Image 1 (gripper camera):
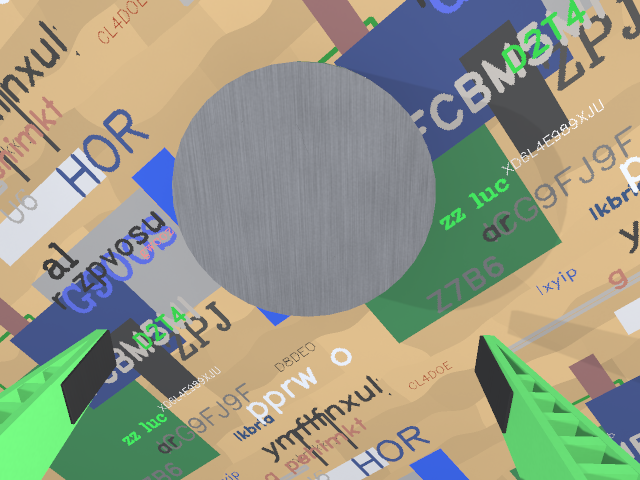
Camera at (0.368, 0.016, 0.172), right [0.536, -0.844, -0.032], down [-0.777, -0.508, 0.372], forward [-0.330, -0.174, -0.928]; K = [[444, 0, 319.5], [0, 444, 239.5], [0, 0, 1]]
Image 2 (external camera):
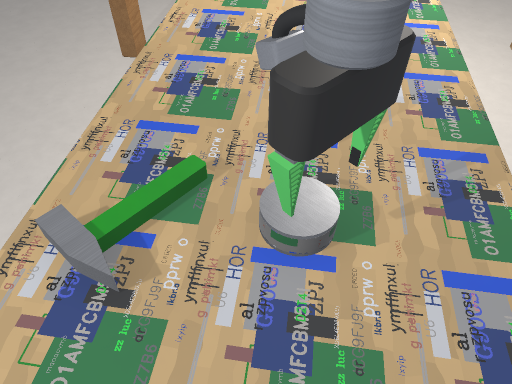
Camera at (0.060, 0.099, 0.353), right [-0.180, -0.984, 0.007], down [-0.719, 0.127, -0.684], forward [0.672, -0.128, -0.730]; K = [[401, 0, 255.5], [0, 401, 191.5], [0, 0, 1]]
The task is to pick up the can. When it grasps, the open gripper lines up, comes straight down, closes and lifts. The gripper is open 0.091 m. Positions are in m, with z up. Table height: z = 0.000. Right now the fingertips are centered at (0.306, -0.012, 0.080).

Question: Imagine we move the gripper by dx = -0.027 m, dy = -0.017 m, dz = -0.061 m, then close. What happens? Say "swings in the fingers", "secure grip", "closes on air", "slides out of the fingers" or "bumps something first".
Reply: closes on air

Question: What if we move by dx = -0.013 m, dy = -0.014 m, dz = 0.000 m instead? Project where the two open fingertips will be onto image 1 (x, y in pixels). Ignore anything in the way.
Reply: (145, 405) and (488, 411)

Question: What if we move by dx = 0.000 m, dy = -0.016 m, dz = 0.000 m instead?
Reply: (170, 376) and (526, 382)
